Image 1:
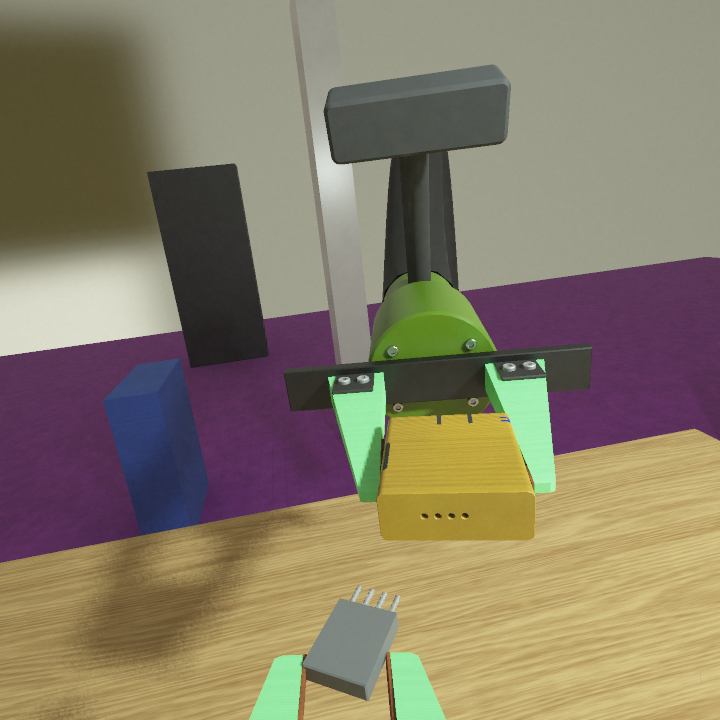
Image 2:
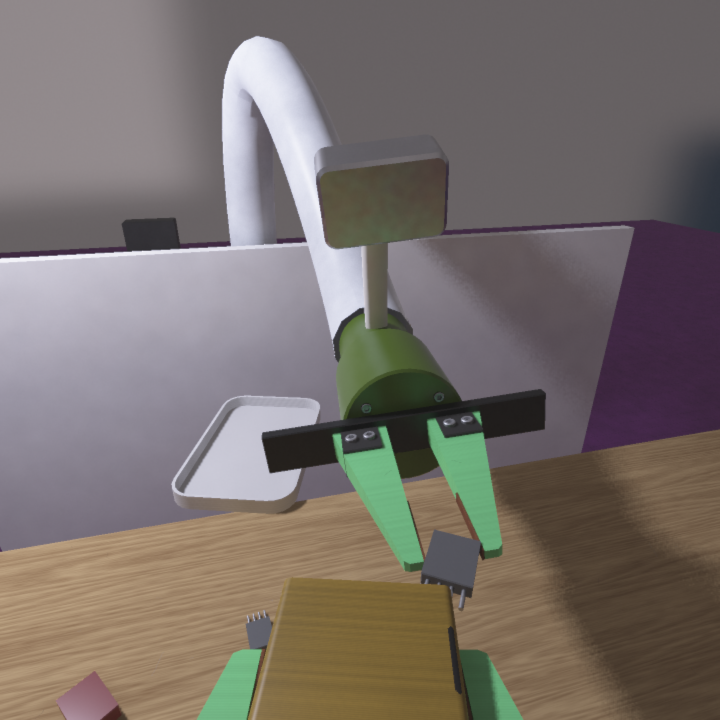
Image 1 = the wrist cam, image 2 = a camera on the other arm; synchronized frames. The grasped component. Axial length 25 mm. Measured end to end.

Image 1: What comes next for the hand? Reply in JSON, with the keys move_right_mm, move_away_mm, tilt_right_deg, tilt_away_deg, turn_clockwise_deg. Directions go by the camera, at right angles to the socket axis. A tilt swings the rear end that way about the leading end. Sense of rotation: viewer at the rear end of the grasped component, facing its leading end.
{"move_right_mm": 16.1, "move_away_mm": -14.7, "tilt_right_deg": 16, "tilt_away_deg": 0, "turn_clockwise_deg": 1}
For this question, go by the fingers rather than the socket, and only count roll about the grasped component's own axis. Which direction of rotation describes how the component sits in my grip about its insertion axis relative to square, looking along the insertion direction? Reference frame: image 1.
Counterclockwise
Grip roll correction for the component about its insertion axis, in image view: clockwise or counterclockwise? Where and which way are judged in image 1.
clockwise
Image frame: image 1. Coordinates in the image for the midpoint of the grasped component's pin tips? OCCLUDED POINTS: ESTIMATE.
[378, 592]
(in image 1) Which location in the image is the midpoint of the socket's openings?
[444, 516]
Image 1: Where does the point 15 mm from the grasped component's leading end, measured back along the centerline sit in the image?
[354, 641]
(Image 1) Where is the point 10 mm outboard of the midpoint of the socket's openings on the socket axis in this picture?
[445, 543]
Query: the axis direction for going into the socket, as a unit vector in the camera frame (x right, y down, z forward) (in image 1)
[0.13, -0.37, 0.92]
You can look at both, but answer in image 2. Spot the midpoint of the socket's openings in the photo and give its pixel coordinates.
[377, 604]
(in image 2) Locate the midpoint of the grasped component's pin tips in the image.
[441, 603]
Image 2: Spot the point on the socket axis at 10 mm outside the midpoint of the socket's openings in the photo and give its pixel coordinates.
[378, 572]
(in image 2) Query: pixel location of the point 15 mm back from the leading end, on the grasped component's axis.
[451, 563]
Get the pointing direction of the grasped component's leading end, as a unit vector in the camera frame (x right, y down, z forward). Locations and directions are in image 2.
[-0.34, 0.38, -0.86]
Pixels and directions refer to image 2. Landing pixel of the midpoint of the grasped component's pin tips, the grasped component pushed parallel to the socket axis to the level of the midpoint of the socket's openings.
[446, 645]
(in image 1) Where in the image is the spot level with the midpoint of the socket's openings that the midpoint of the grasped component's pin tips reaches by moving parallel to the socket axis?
[382, 554]
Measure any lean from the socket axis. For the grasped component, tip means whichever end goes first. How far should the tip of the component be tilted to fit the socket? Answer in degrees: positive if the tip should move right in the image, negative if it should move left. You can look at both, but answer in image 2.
+16°
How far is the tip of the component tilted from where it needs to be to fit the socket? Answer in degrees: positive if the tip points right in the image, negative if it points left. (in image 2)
-16°
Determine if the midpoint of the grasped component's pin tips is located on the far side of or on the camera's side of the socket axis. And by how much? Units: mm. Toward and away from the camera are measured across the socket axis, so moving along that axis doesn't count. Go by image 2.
14.1 mm to the far side
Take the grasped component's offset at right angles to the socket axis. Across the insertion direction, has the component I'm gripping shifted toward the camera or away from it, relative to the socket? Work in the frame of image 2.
It has shifted away from the camera.
